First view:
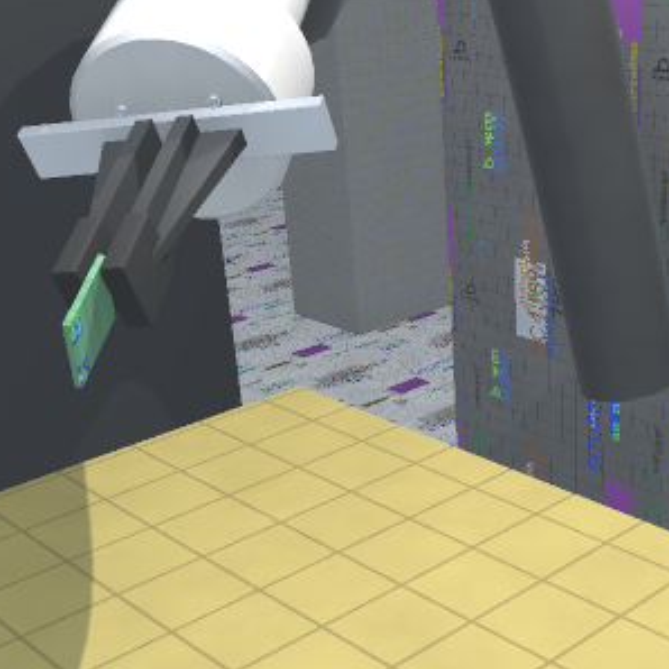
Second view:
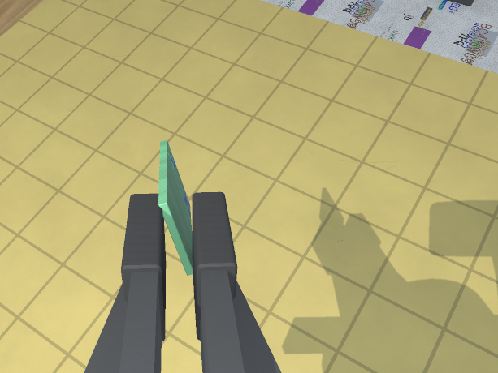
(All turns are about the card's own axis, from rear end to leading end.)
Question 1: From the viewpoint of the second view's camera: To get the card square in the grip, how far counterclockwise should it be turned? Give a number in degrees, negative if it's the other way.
-16
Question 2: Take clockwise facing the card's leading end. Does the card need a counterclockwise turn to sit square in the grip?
Yes
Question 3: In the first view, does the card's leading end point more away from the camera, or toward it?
Toward
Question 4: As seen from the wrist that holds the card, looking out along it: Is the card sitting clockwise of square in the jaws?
No
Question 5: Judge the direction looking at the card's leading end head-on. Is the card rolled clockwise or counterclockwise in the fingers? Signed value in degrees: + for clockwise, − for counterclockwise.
+16
